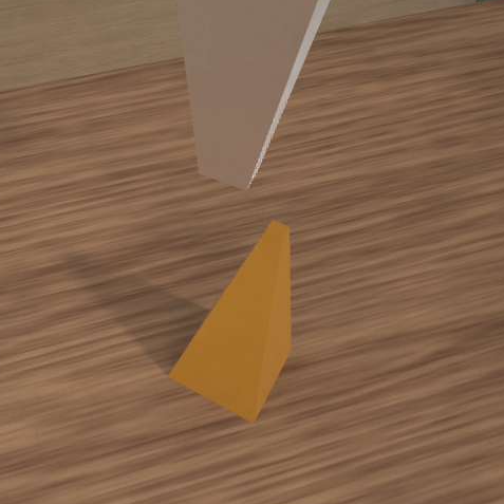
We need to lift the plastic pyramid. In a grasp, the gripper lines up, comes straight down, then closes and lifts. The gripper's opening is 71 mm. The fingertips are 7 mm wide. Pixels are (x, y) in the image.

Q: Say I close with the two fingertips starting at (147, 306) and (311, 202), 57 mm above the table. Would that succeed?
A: No
